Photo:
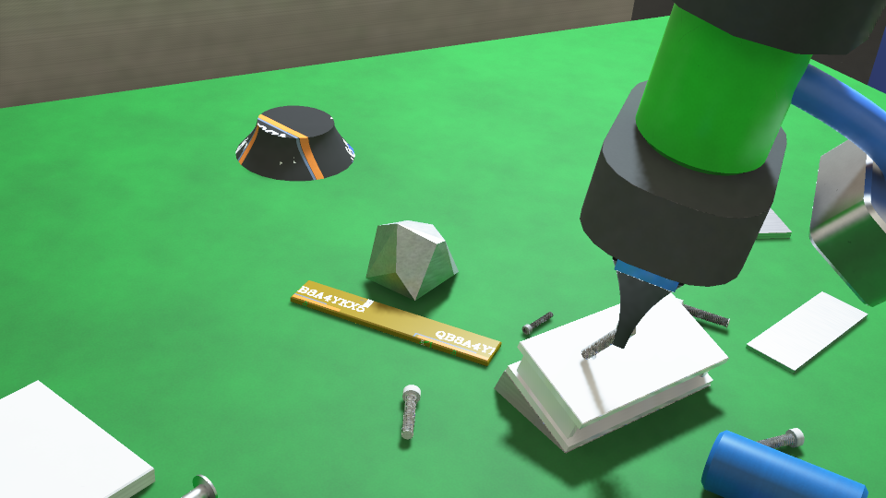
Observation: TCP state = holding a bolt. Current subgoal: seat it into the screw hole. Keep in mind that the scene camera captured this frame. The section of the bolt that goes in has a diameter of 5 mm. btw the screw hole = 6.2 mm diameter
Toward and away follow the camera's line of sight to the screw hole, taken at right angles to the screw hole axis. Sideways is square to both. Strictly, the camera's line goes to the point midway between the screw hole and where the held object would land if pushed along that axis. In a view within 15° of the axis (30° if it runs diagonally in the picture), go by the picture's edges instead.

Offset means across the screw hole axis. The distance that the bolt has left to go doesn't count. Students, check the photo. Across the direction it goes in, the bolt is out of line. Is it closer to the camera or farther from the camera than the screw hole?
Closer

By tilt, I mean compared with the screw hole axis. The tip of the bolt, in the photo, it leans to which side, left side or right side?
left

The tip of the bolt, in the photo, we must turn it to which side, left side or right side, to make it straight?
right

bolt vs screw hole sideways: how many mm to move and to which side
1.8 mm, right

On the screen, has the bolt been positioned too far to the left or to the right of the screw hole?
It has been positioned too far to the left.
